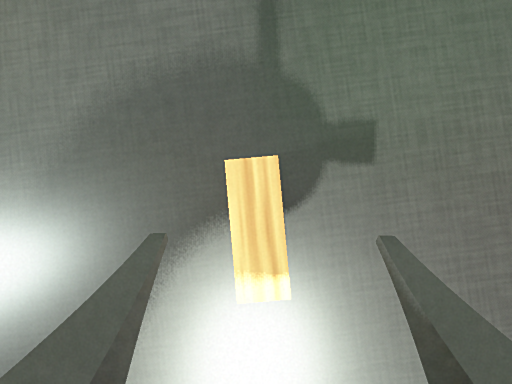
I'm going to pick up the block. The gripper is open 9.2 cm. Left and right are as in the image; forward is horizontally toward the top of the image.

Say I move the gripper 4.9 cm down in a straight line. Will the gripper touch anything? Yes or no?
No
